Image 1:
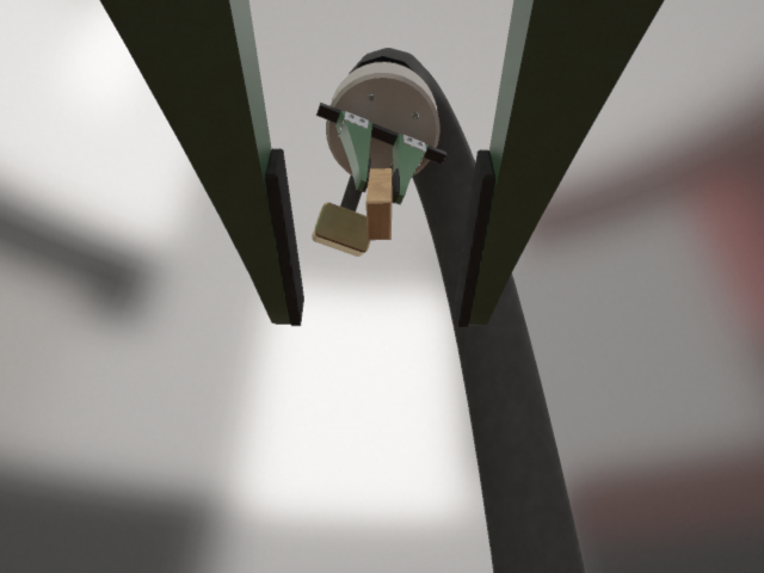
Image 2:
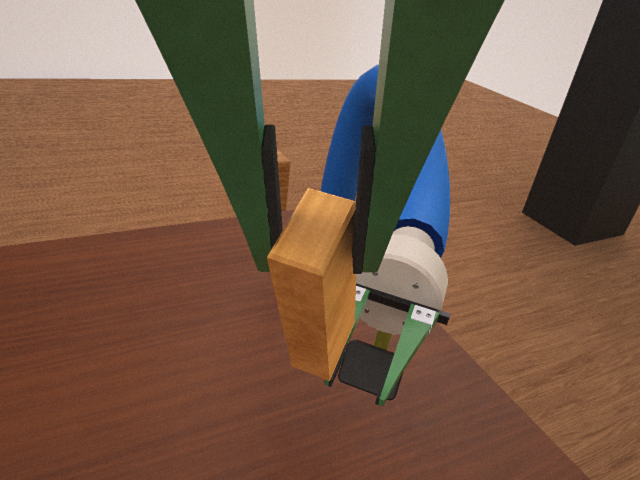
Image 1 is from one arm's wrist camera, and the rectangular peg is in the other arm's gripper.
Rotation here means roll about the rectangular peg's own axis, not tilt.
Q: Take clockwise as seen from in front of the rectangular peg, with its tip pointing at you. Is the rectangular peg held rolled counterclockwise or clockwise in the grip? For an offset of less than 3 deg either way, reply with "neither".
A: Counterclockwise

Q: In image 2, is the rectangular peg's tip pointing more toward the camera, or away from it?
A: Away
